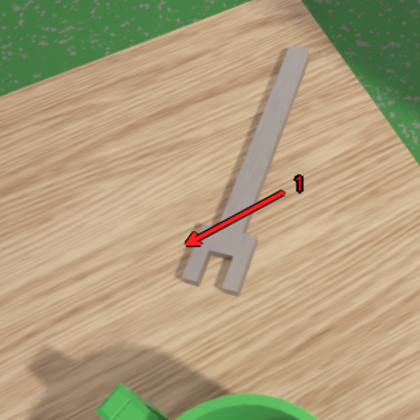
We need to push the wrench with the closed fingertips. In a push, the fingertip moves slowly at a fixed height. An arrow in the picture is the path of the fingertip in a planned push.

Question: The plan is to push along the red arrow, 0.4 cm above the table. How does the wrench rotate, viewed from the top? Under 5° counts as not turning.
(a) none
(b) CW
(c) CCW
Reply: b
